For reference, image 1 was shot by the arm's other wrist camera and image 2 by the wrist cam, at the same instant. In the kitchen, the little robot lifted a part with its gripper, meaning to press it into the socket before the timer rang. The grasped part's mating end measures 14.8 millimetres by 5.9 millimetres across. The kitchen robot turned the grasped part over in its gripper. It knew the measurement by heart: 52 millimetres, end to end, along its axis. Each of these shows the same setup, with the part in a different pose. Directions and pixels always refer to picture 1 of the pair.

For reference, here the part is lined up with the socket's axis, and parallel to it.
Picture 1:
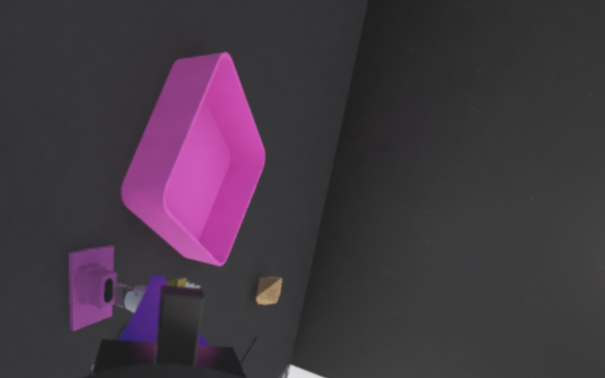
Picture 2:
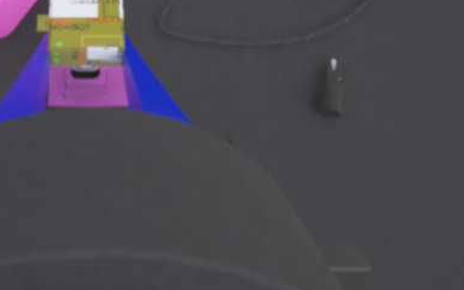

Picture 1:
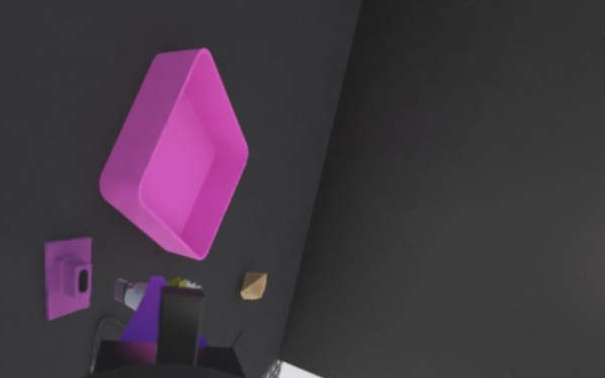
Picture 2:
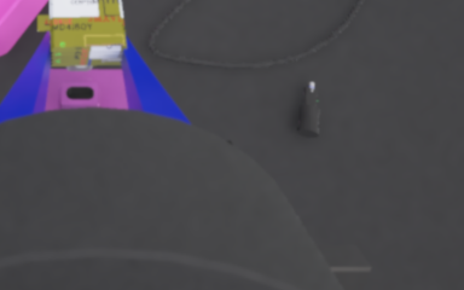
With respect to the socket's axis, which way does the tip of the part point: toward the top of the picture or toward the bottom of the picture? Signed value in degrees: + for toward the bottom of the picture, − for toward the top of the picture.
-2
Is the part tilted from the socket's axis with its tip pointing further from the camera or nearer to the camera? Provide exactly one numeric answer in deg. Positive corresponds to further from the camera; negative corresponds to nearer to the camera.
-1
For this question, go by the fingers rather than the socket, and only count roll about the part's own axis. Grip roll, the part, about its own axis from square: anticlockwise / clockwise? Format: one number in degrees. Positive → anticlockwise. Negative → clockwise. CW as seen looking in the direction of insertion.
4
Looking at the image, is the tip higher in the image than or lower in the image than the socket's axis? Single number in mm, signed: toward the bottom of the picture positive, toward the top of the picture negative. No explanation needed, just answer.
-3.9
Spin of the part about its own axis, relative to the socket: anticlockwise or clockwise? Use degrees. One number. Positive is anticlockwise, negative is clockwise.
3
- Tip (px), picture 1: (117, 289)

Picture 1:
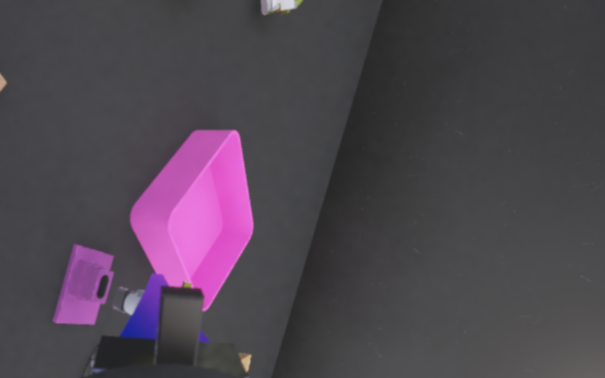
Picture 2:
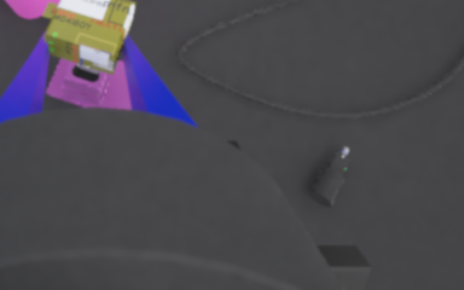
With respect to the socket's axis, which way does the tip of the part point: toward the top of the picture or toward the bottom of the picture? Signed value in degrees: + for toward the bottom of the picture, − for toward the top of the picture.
1
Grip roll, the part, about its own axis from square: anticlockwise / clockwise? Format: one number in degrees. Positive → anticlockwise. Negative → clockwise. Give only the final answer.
-20
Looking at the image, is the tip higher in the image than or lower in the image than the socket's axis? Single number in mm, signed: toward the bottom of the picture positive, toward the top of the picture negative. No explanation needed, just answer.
3.3
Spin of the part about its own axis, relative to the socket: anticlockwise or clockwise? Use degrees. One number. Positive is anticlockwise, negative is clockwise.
0
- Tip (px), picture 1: (117, 297)

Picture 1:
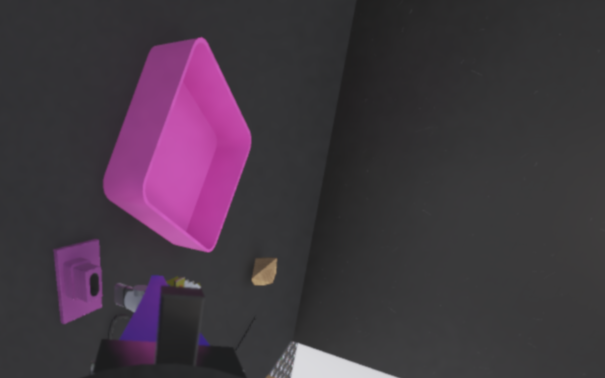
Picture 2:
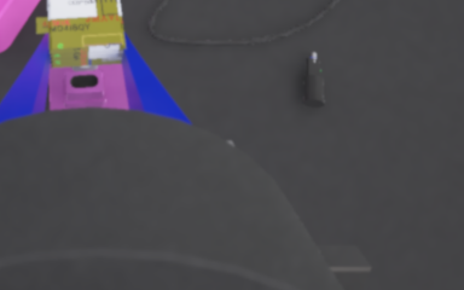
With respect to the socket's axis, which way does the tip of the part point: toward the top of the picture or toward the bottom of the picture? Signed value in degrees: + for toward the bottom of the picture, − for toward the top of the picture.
0
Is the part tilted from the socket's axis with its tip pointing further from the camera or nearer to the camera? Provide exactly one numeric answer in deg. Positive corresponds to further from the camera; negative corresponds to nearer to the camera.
0
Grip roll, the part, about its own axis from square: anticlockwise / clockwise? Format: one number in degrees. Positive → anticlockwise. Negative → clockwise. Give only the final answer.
4
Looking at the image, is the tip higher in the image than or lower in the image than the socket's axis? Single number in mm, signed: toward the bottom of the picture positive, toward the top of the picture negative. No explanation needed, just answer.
0.0
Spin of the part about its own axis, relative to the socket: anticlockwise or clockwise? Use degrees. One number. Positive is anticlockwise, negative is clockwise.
0
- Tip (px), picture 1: (117, 293)

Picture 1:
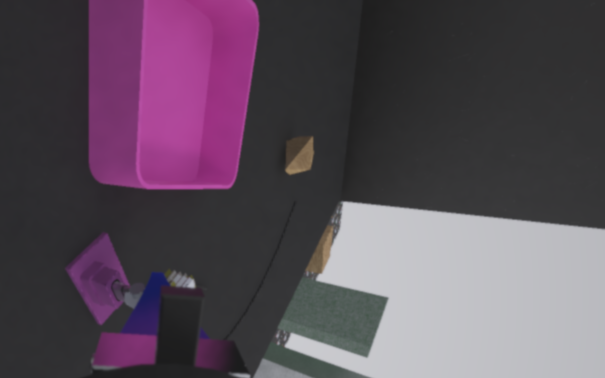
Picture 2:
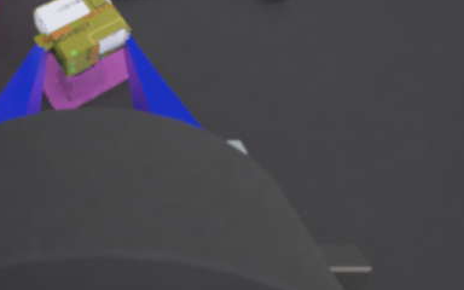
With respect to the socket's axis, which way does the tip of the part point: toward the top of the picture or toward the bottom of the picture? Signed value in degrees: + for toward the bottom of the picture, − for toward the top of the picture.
0
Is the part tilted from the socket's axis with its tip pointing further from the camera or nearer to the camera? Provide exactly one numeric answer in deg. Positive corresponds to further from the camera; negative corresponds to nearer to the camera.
0
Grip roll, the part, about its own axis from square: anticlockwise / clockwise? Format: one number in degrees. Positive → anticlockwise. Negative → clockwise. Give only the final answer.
31
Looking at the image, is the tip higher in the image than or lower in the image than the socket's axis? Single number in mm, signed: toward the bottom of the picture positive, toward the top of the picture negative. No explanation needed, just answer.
0.3
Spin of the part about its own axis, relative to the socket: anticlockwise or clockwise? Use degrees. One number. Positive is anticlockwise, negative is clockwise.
0
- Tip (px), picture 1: (117, 290)
